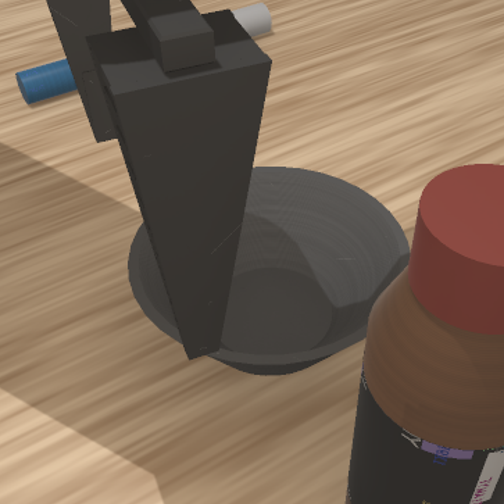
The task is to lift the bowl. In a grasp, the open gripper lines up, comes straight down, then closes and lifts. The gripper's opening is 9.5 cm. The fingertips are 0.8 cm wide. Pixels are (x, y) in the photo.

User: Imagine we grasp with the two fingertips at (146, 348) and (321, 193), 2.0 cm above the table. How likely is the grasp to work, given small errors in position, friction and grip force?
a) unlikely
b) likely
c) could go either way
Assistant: b
